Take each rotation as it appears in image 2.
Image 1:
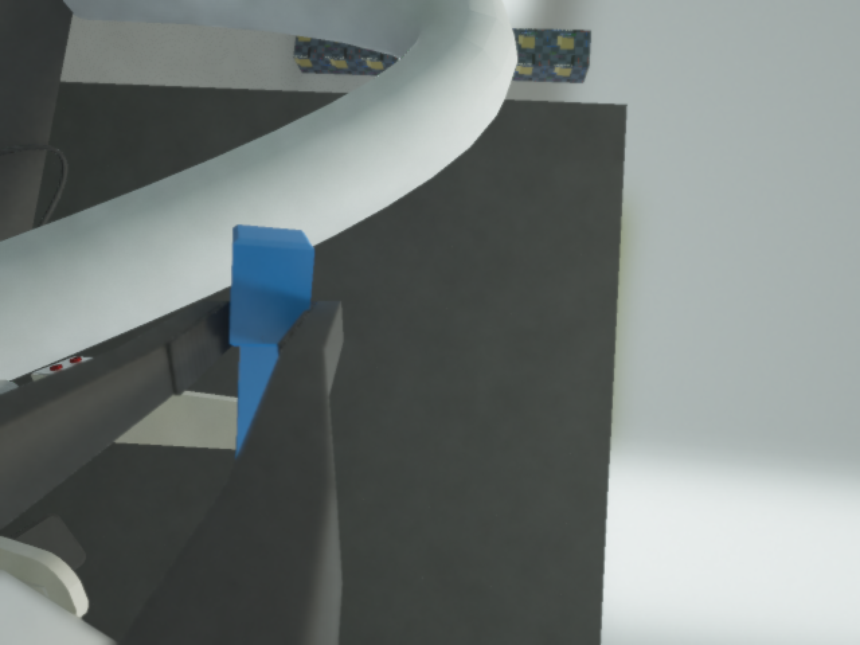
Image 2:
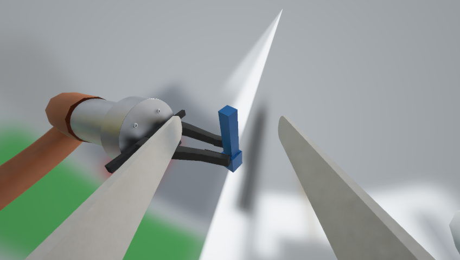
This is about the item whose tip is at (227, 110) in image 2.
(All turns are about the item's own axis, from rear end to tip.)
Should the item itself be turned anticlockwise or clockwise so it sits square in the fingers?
anticlockwise
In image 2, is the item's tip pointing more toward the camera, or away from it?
toward
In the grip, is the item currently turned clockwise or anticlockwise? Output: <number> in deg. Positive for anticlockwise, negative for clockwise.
-20
